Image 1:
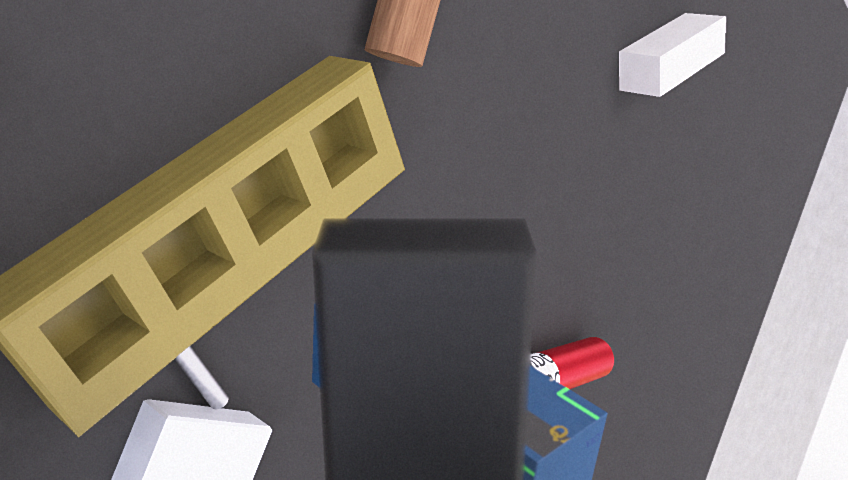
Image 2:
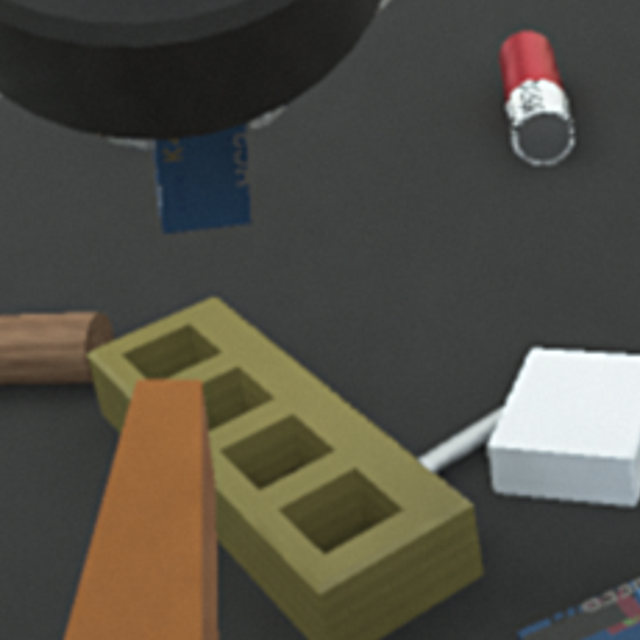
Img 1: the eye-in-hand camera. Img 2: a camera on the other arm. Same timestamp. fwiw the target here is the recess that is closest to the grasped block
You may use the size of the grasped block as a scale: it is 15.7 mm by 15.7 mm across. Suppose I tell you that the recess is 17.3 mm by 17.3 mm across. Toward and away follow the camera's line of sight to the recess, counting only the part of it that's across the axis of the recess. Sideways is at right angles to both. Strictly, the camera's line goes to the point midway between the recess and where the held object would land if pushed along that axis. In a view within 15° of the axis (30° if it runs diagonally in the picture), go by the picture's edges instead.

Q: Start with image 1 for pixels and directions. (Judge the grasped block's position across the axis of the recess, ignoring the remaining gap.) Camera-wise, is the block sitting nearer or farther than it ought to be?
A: nearer
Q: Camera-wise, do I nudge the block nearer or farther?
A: farther
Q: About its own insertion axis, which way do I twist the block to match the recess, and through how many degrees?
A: Counterclockwise, through 21 degrees.
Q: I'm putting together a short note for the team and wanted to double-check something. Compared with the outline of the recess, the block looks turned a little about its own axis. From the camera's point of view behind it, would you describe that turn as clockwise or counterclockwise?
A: Clockwise
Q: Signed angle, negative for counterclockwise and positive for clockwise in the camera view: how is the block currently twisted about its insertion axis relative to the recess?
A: 21°
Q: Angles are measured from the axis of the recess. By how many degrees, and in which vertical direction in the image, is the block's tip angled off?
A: 6° up
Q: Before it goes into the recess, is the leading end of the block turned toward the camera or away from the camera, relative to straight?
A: toward
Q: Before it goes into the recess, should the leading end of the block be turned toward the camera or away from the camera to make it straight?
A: away
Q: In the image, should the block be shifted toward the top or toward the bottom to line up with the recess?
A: Toward the bottom
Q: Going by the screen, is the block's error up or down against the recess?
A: The error is up on the screen.
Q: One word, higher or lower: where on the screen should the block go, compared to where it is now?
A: lower
